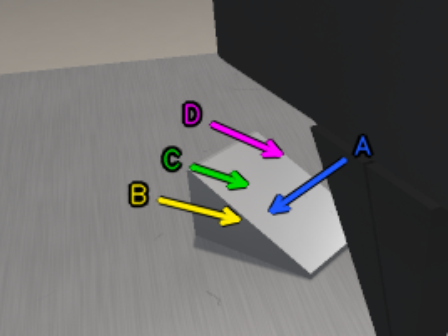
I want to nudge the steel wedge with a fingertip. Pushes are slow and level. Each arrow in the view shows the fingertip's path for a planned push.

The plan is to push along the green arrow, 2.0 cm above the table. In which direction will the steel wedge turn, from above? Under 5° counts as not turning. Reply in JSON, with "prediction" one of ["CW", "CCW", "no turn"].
{"prediction": "no turn"}
